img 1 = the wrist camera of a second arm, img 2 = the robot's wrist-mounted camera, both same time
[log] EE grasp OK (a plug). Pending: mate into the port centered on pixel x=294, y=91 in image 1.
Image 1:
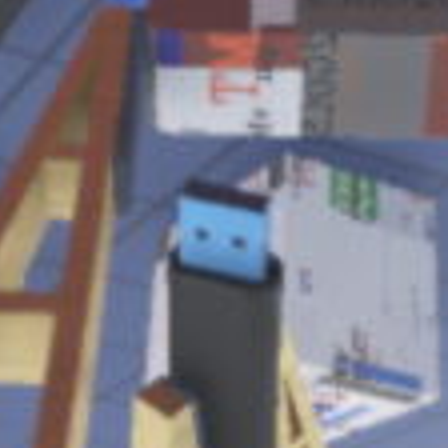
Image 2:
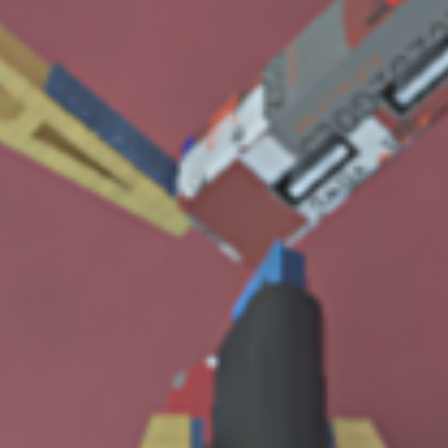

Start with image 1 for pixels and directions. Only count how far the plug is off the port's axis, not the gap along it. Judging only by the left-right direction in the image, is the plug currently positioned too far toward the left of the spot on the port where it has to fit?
Yes
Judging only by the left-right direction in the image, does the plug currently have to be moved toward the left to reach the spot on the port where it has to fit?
No
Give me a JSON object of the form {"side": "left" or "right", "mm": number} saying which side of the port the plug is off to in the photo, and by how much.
{"side": "left", "mm": 8.8}
